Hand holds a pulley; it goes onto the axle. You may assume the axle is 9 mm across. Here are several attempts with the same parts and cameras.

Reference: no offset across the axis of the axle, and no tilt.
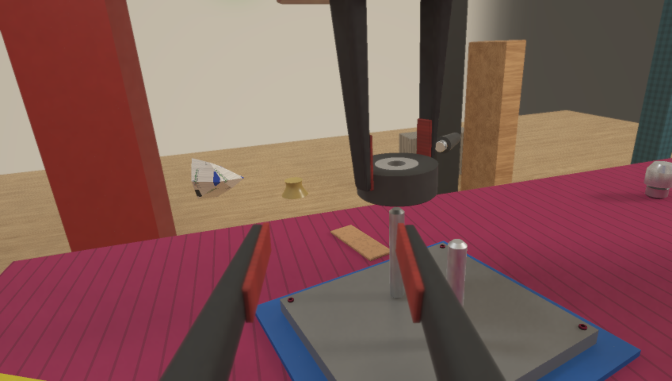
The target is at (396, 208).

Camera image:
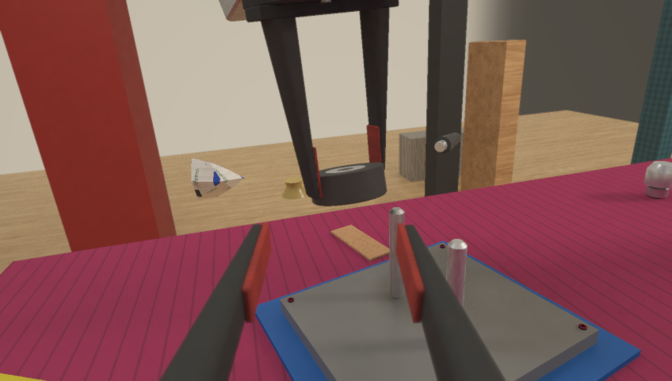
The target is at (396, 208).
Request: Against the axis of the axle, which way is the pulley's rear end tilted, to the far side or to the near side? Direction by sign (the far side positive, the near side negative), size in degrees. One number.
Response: 10.4
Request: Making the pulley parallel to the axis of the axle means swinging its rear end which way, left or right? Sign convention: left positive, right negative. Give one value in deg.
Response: -6.5
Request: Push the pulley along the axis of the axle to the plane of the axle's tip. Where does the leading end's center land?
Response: (349, 204)

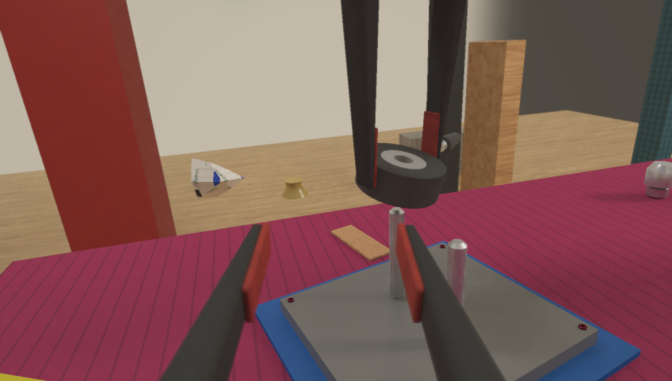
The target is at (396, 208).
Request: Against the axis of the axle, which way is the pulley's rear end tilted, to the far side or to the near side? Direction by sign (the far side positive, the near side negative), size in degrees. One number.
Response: -4.3
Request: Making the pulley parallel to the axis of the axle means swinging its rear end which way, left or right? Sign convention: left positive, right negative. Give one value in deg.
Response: 13.7
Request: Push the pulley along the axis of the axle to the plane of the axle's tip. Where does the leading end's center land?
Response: (395, 216)

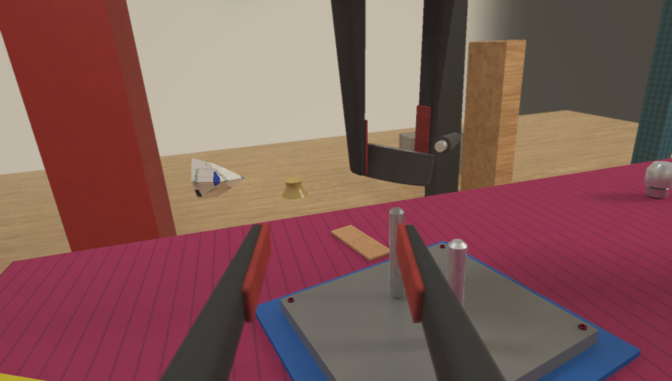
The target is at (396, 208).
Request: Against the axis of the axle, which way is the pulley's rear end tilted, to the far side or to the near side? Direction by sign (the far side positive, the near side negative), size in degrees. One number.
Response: 13.1
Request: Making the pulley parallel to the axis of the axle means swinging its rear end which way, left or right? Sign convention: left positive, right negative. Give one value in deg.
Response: 11.2
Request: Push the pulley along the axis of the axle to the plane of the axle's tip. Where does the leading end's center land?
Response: (390, 205)

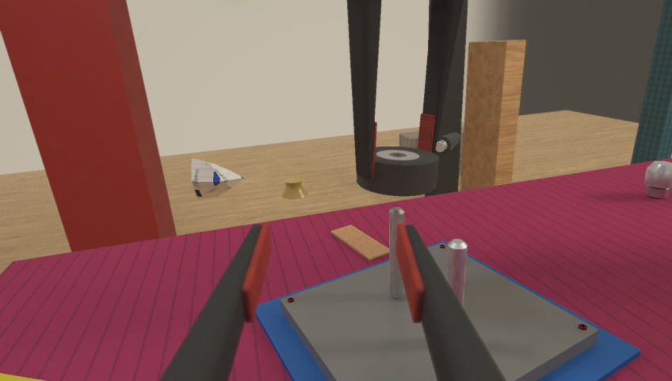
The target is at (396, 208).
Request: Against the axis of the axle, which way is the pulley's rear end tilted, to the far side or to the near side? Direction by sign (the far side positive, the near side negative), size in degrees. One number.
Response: 2.4
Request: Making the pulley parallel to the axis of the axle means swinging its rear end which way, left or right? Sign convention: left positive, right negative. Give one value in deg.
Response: 4.3
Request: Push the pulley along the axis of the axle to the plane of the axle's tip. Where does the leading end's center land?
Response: (395, 206)

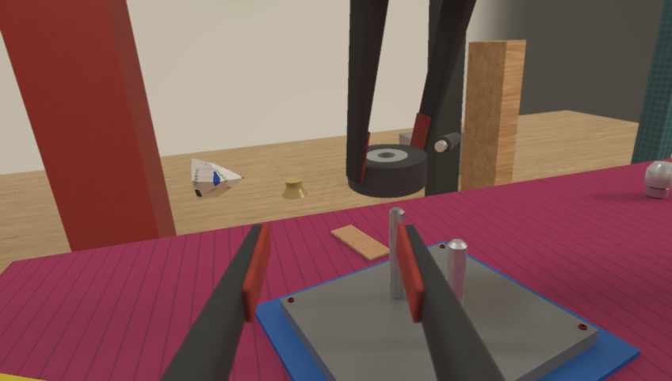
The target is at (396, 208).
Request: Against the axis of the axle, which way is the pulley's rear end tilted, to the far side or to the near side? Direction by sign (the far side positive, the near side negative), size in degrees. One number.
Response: -2.3
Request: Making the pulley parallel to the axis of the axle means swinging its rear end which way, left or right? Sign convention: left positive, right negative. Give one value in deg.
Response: 0.3
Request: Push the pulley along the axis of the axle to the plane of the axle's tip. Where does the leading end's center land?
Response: (386, 204)

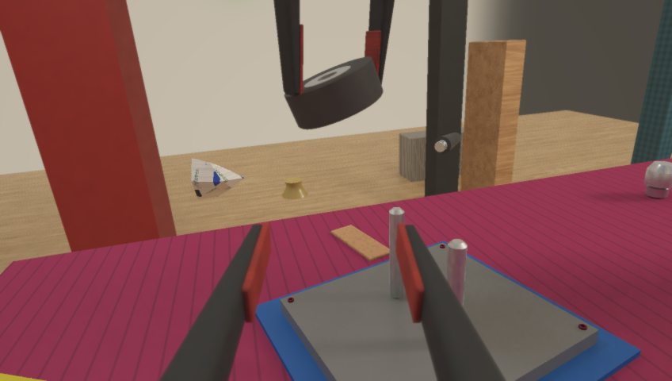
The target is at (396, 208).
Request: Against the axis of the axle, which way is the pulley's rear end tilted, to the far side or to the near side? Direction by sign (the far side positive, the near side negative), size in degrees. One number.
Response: -6.2
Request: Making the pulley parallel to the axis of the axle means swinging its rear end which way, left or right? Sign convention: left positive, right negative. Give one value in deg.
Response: -18.6
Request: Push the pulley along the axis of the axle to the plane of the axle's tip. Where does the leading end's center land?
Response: (346, 221)

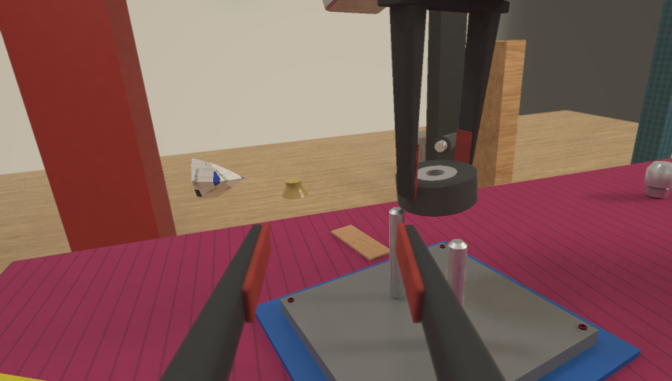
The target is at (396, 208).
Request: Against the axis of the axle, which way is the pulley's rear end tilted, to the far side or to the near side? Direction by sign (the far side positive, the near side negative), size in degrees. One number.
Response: -2.0
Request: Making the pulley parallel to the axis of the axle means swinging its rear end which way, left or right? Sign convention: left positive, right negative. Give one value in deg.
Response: -4.8
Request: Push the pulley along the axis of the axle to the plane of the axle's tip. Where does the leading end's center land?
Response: (436, 204)
